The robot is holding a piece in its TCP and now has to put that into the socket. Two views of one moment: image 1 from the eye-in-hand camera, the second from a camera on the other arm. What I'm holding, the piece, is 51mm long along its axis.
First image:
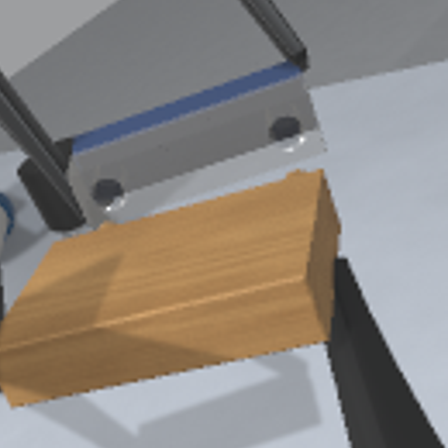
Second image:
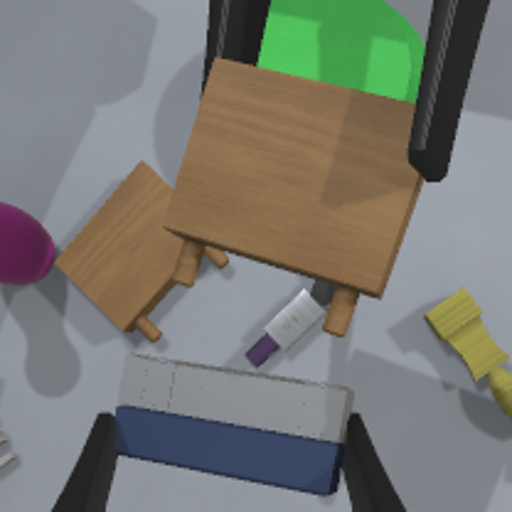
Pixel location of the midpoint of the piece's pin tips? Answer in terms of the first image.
(202, 208)
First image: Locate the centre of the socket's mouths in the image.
(195, 164)
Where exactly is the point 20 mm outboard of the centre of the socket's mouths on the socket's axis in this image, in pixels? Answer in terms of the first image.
(199, 206)
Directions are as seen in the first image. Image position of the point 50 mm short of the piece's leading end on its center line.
(148, 343)
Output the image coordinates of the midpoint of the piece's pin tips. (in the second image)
(254, 309)
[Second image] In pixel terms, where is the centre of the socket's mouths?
(239, 372)
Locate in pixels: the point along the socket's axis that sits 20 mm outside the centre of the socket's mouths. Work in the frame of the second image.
(254, 287)
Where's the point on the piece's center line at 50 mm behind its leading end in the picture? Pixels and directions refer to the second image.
(326, 97)
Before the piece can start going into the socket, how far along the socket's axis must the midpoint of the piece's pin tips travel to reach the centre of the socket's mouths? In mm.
16 mm
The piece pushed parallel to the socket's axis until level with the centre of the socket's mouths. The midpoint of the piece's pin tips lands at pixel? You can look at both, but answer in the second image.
(243, 373)
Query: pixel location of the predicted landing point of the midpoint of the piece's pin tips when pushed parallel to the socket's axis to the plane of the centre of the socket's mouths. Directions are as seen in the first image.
(199, 175)
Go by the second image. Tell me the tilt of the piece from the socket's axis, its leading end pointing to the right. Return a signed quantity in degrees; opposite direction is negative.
-8.6
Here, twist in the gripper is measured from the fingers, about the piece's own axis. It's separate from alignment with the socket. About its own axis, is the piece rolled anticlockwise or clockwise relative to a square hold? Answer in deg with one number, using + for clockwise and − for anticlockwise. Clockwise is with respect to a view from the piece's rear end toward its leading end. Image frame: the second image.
-20.7
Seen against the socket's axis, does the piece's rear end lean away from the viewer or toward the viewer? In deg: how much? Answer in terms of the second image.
toward, 7.9 degrees
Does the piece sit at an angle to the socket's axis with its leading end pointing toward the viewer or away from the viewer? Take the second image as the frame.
away
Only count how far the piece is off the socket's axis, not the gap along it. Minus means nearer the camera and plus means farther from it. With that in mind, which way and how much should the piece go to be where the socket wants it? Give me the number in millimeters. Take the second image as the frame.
-2 mm
